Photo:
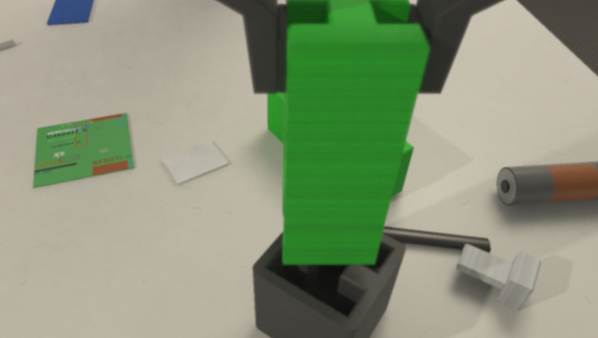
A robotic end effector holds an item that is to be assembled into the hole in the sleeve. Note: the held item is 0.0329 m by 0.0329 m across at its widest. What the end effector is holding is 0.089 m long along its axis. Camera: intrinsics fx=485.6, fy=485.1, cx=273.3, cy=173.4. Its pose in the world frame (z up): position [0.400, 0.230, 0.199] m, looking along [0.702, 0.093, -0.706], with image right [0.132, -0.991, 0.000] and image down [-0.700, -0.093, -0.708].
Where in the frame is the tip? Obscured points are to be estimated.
[325, 229]
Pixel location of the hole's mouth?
[330, 257]
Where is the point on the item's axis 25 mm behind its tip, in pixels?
[330, 184]
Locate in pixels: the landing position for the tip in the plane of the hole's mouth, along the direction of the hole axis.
[323, 242]
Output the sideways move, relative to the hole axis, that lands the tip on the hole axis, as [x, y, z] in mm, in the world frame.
[-6.9, -2.9, 0.0]
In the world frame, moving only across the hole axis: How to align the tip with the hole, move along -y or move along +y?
-y
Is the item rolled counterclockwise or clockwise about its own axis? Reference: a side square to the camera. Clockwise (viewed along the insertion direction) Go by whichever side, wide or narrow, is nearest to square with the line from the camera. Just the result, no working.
counterclockwise
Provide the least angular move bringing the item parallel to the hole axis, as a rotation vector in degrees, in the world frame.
[0, 0, 0]
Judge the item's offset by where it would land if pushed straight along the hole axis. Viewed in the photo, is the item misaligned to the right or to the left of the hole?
Left
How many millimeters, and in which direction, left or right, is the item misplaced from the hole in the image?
3 mm, left
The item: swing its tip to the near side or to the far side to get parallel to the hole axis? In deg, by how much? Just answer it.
0 degrees
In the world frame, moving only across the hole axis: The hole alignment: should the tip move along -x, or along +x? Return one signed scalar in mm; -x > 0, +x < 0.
7
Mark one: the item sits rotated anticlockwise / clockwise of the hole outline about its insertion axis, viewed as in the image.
anticlockwise
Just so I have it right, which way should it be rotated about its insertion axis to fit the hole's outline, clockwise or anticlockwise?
Clockwise
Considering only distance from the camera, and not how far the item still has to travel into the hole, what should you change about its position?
Move it closer to the camera
